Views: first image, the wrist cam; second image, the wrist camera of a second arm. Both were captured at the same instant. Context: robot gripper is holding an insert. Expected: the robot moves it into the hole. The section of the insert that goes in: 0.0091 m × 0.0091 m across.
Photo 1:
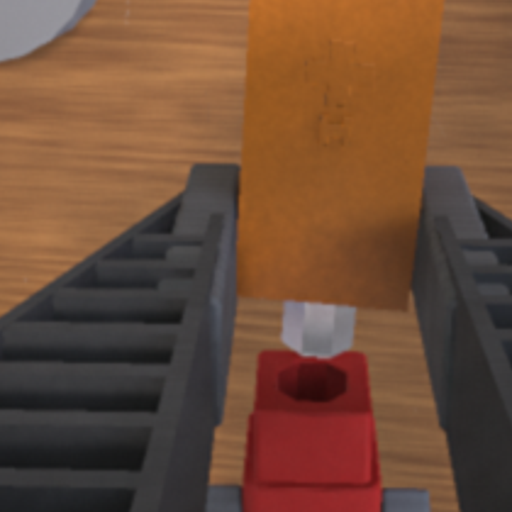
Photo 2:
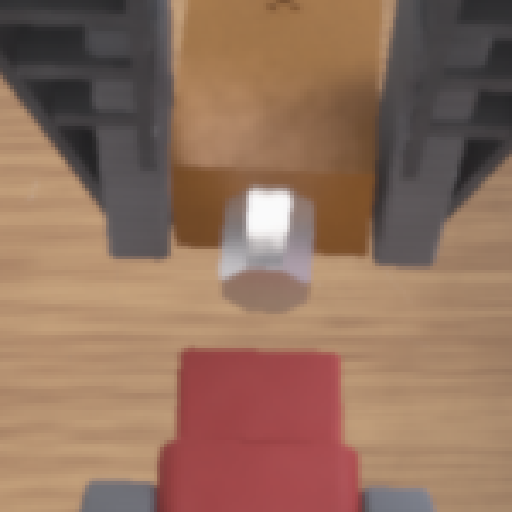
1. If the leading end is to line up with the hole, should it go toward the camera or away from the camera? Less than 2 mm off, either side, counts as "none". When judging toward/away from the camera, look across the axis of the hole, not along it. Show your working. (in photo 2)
Photo 2: leading end at (264, 291), hole at (257, 387)
Photo 1: leading end at (317, 337), hole at (312, 379)
Let g be the gap along the axis, d the offset away from photo 2's camera, and s the offset to the right in photo 2
s ≈ 0.6 mm
In photo 2 it looks 9.8 mm out along the axis: 0.87 g - 0.5 d = 9.8
In photo 1 it looks 5.4 mm out along the axis: 0.84 g + 0.54 d - 0.01 s = 5.4
Solving: g = 9.0 mm, d = -4.0 mm
=> away
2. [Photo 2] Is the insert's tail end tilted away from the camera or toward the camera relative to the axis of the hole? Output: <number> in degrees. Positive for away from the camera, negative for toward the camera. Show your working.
Leading end at (264, 291)
30 mm back along its center line: (283, 61)
If it were straight, that would be at (267, 68)
The difference has a component of 7.6 px toward the camera
At about 6.2 px/mm, that's 7.6 / 6.2 = 1.2 mm
Its tail end leans asin(1.2 / 30) = 2° that way, so its leading end points away from the camera
=> -2
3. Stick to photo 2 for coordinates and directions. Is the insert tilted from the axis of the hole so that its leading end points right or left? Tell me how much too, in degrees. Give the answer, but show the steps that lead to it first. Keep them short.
Leading end at (264, 291)
30 mm back along its center line: (283, 61)
If it were straight, that would be at (267, 68)
The difference has a component of 15.8 px right
At about 8.95 px/mm, that's 15.8 / 8.95 = 1.8 mm
Its tail end leans asin(1.8 / 30) = 3° that way, so its leading end points left
=> left, 3 degrees
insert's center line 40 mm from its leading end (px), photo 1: (341, 46)
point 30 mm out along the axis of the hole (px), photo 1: (315, 176)
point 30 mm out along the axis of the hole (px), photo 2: (261, 153)
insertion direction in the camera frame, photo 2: [-0.02, 0.86, -0.50]
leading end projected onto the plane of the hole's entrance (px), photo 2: (263, 367)
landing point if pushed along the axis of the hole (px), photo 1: (316, 396)
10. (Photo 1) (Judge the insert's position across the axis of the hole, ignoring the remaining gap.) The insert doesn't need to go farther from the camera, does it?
Yes, it does.
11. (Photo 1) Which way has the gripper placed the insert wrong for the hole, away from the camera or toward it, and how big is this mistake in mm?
Toward the camera, 4.0 mm.
